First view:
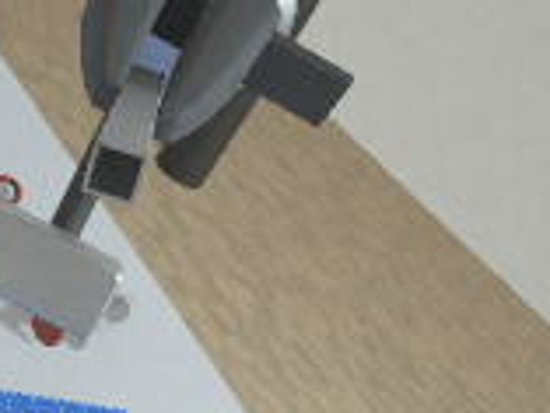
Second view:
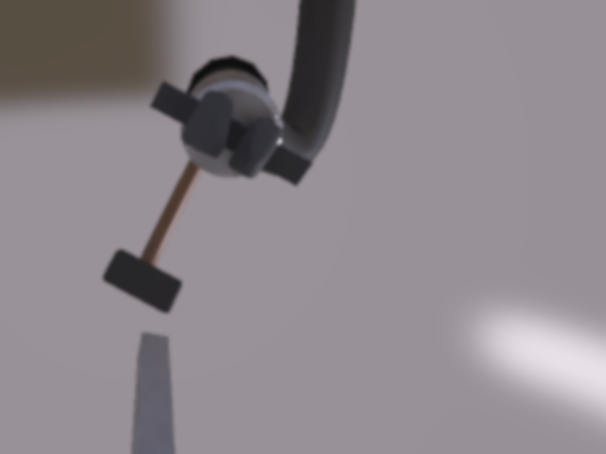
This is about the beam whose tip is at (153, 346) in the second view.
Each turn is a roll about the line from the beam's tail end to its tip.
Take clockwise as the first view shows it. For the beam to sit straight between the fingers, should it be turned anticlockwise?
no
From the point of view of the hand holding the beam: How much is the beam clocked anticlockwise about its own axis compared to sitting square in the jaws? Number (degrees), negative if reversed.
-10.6
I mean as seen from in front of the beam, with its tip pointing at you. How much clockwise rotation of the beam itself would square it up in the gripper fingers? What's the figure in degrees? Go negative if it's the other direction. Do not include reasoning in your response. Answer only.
10.6
